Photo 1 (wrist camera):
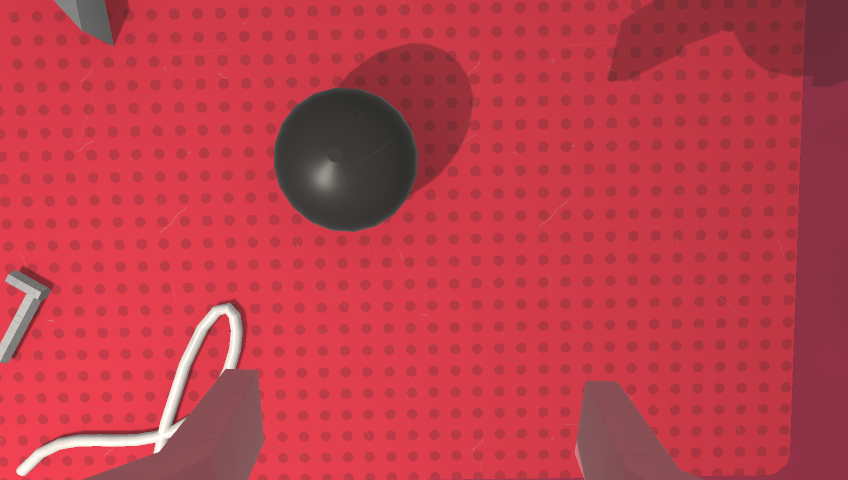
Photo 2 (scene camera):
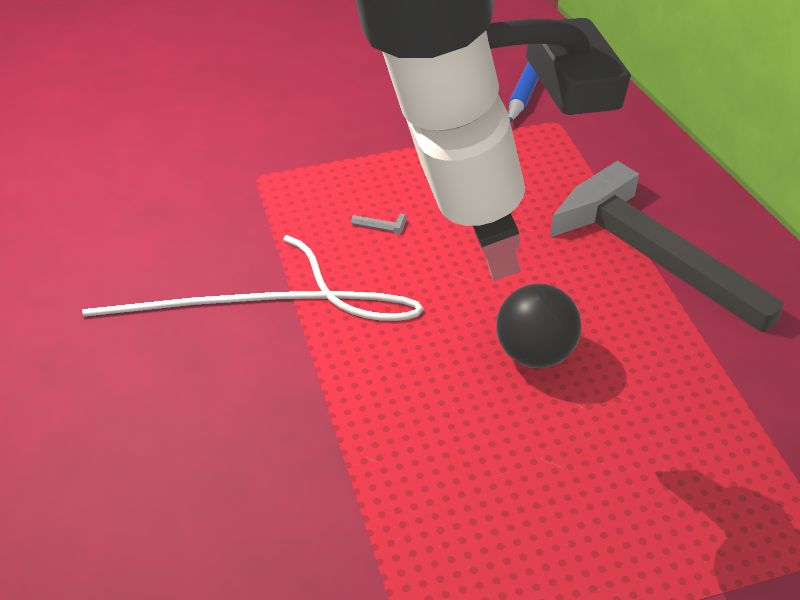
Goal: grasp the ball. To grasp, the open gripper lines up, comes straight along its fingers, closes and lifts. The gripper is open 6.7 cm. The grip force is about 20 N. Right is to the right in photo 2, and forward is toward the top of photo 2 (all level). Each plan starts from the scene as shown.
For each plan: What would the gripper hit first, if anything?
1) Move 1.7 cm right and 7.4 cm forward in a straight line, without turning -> Nothing
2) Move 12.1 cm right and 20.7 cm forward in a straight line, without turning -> Nothing
